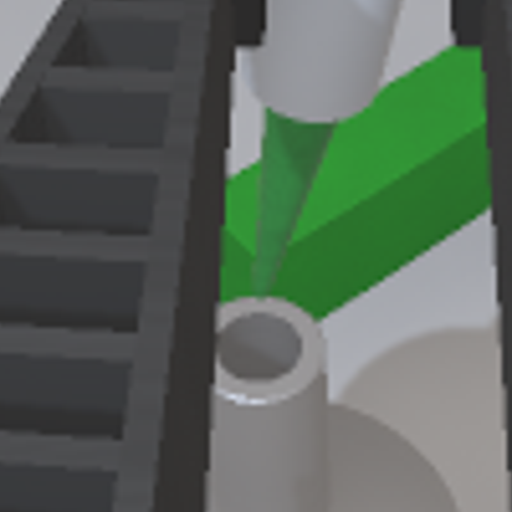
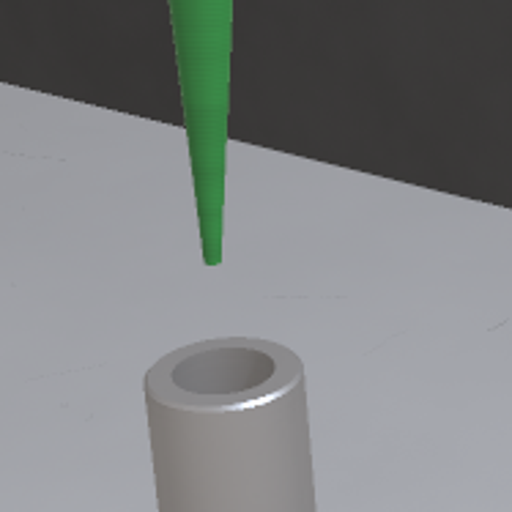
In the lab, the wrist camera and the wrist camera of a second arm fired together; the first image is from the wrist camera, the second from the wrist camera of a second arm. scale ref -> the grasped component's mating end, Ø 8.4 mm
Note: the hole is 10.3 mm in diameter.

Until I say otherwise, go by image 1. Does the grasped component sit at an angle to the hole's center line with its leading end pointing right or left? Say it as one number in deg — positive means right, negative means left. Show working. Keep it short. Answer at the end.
Leading end at (260, 294)
30 mm back along its center line: (296, 135)
If it were straight, that would be at (247, 130)
The difference has a component of 47.7 px right
At about 9.95 px/mm, that's 47.7 / 9.95 = 4.8 mm
Its upper end leans asin(4.8 / 30) = 9° that way, so its leading end points left
=> -9
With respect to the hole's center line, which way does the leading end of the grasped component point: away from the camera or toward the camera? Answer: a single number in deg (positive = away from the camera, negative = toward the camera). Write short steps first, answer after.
If it were straight, the grasped component would be seen about 35° from end-on
It's seen about 34° from end-on
Its upper end leans 35 - 34 = 1° toward the camera, so its leading end points away from the camera
=> 1
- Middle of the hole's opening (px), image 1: (258, 347)
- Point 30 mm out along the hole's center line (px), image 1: (246, 198)
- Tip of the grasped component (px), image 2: (212, 263)
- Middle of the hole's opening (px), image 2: (223, 370)
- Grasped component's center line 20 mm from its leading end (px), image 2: (203, 59)
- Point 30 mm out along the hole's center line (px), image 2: (194, 83)
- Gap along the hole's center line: 11.3 mm
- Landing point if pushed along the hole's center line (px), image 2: (223, 367)
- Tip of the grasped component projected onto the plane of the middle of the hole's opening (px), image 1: (264, 345)
